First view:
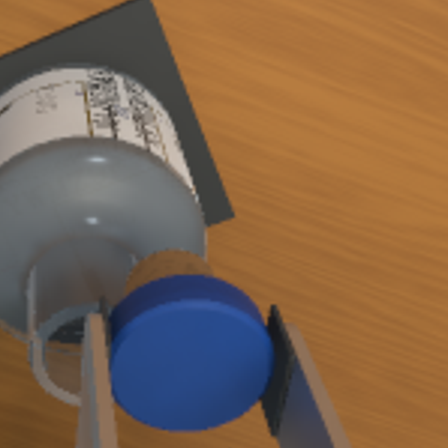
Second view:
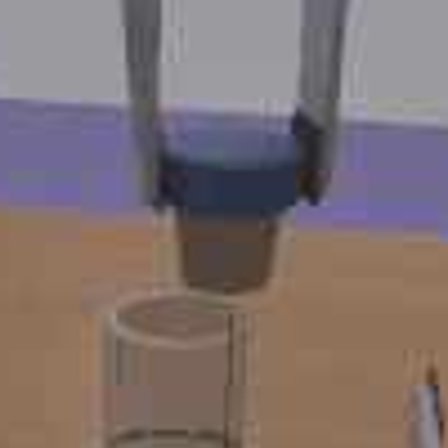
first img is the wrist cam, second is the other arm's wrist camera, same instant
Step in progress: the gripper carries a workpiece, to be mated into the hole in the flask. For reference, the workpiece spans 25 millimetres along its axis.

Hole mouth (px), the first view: (93, 357)
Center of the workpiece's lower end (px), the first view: (170, 287)
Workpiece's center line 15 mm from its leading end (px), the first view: (181, 336)
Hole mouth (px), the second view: (175, 317)
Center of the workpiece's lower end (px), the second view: (225, 278)
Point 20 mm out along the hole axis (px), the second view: (178, 201)
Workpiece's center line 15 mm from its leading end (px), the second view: (228, 199)
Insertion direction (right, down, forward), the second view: [-0.04, 0.93, 0.37]
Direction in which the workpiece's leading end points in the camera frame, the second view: [-0.03, 0.92, 0.38]
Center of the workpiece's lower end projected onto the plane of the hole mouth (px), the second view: (225, 280)
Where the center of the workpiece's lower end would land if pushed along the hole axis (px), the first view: (170, 286)
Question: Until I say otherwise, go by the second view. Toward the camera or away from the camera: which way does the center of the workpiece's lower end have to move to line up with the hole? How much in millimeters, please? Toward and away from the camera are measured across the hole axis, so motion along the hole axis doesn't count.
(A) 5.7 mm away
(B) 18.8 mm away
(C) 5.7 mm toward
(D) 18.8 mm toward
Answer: D
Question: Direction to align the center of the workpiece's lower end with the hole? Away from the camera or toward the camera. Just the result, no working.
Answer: Toward
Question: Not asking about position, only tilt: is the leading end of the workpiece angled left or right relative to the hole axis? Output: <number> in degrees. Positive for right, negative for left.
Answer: 0
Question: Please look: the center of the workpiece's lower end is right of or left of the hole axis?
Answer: Right
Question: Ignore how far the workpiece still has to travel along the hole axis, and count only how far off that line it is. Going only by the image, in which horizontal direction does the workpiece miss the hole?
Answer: Rightward
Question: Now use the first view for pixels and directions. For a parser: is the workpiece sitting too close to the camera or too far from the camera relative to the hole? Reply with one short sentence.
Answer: It is too close to the camera.
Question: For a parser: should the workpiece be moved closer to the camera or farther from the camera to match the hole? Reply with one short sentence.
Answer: It should be moved farther from the camera.
